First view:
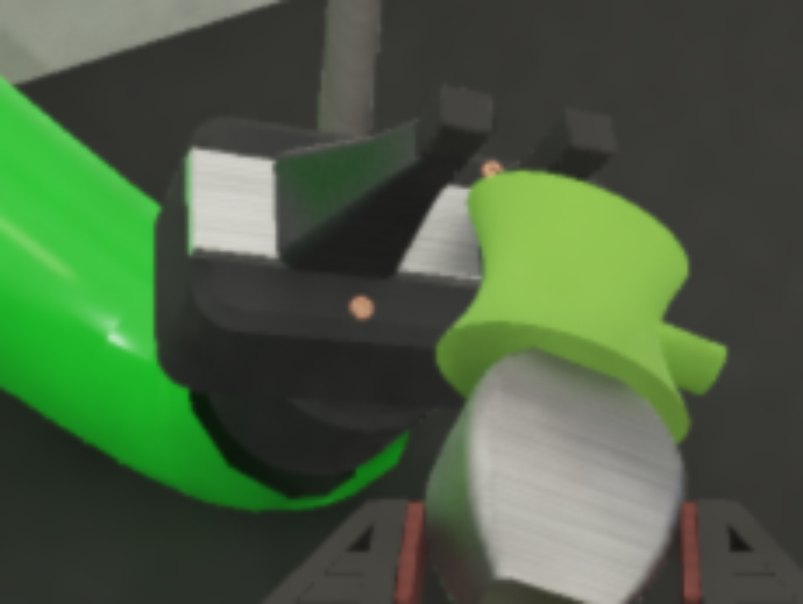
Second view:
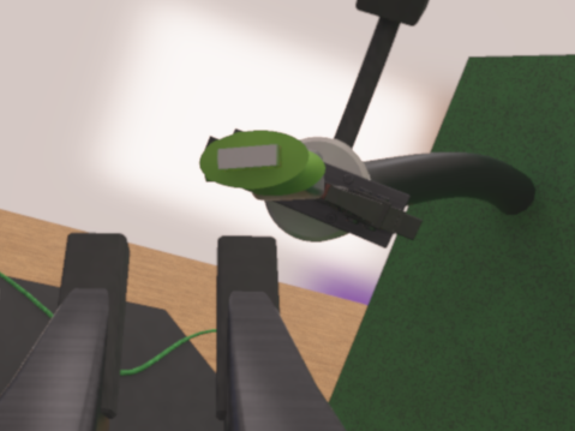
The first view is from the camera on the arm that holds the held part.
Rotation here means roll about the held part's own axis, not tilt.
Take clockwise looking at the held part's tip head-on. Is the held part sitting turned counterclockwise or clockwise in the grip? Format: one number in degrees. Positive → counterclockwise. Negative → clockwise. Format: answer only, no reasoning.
25.2

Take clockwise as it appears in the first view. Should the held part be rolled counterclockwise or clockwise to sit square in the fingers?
counterclockwise

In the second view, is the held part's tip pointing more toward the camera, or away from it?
toward
